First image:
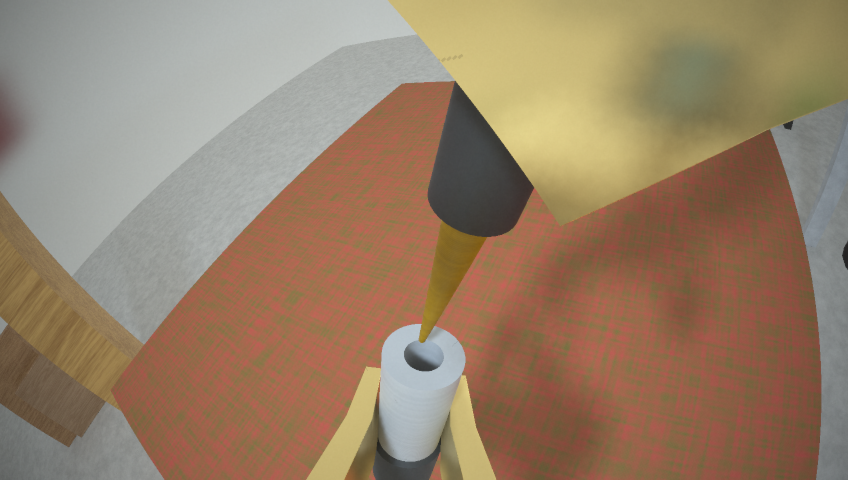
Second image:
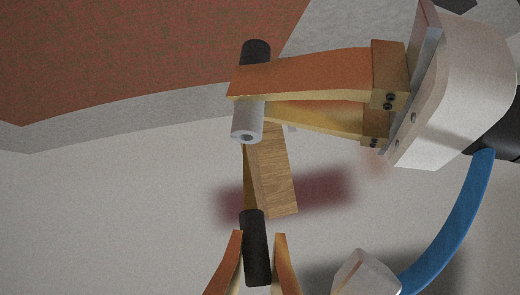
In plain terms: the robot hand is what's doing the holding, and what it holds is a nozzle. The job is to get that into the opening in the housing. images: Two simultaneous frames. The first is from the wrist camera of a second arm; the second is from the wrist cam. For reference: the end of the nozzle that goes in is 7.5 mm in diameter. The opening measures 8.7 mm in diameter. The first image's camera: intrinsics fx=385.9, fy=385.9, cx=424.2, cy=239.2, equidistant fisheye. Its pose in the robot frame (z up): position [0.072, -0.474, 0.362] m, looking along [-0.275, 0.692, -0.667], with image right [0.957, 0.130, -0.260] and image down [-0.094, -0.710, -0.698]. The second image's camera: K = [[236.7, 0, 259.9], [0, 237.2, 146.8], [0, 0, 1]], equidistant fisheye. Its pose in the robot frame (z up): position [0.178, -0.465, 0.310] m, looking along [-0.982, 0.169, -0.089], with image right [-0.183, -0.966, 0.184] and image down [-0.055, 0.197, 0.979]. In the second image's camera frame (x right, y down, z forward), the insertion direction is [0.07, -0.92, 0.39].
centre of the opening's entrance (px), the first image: [423, 355]
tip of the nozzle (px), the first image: [421, 339]
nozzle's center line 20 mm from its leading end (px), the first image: [441, 288]
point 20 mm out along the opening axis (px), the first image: [436, 288]
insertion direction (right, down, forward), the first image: [-0.11, 0.81, 0.58]
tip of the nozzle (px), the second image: [244, 144]
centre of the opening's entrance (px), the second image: [246, 137]
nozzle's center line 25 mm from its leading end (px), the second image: [248, 185]
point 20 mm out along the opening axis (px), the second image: [242, 171]
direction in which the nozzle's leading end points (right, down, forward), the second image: [-0.12, -0.85, 0.51]
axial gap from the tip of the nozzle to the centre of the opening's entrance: 3.7 mm
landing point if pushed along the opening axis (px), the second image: [244, 138]
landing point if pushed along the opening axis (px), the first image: [420, 350]
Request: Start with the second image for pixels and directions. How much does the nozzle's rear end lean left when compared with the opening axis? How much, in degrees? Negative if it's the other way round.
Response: -10
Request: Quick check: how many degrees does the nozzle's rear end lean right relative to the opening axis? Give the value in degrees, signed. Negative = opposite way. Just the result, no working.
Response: +10
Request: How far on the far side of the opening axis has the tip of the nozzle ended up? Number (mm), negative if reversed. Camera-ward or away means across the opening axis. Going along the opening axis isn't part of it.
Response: +1.3
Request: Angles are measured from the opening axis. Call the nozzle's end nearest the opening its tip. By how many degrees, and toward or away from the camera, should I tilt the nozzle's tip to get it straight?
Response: 9 degrees, toward the camera.
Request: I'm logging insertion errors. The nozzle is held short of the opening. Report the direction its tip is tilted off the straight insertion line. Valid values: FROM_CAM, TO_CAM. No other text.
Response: FROM_CAM
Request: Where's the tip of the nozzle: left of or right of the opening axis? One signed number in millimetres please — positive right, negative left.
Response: -0.8
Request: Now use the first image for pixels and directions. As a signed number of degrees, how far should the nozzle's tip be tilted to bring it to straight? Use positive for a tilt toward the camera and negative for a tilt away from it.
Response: +12°
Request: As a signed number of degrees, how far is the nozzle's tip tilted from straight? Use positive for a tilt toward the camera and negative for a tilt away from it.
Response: -12°
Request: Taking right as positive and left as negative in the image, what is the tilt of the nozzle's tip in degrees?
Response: -5°
